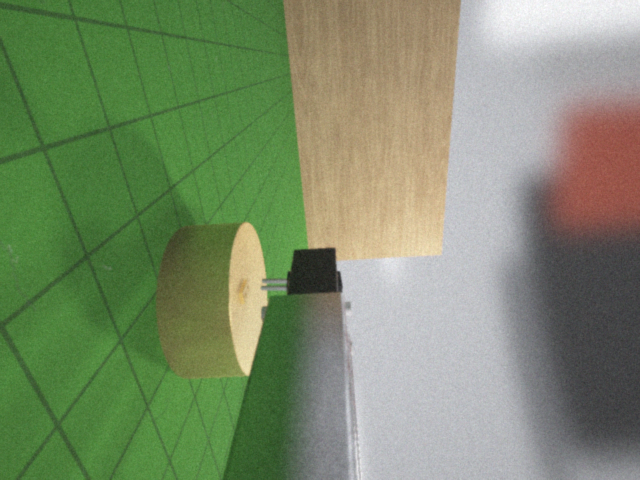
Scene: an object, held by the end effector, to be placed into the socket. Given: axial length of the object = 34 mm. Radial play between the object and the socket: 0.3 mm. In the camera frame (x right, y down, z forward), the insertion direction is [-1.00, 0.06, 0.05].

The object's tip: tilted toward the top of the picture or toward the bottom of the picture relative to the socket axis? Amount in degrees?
2.9 degrees up
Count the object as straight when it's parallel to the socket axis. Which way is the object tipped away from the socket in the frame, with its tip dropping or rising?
rising
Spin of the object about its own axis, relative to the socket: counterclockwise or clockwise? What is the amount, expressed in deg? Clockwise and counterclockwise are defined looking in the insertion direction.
Hard to tell from this view: somewhere between 8.0 degrees clockwise and 22.0 degrees counterclockwise. A closer look or another angle would help.
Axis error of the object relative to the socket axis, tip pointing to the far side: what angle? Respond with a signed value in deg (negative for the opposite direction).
-6.2
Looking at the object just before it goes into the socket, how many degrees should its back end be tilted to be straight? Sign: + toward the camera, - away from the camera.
+6.2°
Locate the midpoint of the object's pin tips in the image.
(261, 284)
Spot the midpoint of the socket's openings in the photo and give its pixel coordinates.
(247, 291)
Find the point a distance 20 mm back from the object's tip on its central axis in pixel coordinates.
(308, 284)
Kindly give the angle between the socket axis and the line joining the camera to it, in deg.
75.6
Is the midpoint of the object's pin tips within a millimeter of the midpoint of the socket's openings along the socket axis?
no
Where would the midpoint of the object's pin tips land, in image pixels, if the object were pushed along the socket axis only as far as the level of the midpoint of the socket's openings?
(246, 285)
